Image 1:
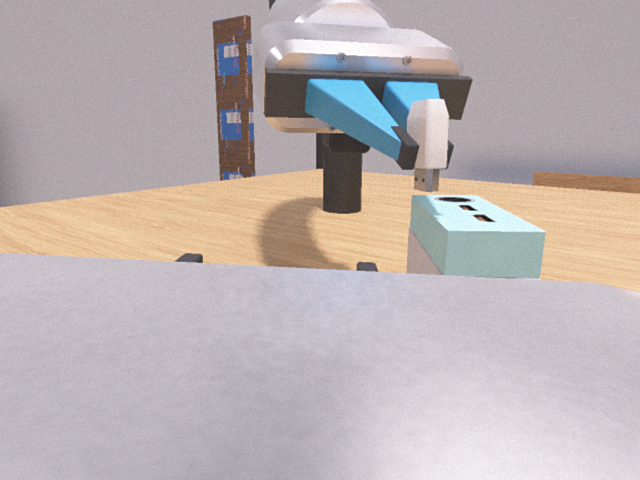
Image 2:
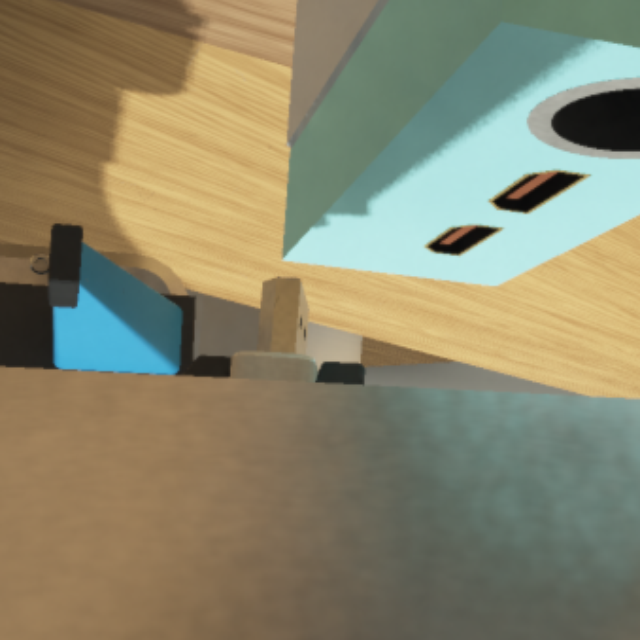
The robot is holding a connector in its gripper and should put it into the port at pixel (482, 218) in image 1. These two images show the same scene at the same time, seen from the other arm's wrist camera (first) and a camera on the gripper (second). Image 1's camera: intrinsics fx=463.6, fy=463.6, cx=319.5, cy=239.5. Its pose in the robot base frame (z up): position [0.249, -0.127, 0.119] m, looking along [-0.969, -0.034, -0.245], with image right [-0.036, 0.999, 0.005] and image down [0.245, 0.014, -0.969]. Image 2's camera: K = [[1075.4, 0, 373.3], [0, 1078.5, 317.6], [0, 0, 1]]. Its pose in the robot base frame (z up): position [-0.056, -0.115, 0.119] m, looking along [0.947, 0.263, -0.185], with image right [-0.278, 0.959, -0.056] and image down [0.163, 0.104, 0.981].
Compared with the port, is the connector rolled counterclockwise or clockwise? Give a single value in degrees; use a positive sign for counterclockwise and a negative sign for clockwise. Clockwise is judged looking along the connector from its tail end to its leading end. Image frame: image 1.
17
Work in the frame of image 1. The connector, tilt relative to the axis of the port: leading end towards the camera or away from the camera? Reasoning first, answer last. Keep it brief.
If it were straight, the connector would be seen about 82° from end-on
It's seen about 84° from end-on
Its tail end leans 84 - 82 = 2° away from the camera, so its leading end points towards the camera
Answer: towards
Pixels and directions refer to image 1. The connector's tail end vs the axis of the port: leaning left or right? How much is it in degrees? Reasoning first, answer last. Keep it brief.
Leading end at (424, 190)
30 mm back along its center line: (427, 111)
If it were straight, that would be at (429, 111)
The difference has a component of 2.0 px left
At about 2.71 px/mm, that's 2.0 / 2.71 = 0.7 mm
Its tail end leans asin(0.7 / 30) = 1° that way, so its leading end points right
Answer: 1° left
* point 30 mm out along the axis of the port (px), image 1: (490, 139)
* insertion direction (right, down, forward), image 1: [0.00, 0.97, 0.25]
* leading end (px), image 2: (286, 292)
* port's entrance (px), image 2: (458, 239)
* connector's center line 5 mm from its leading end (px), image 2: (283, 333)
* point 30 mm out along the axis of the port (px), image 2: (448, 476)
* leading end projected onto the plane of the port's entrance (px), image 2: (292, 209)
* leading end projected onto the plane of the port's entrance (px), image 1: (422, 215)
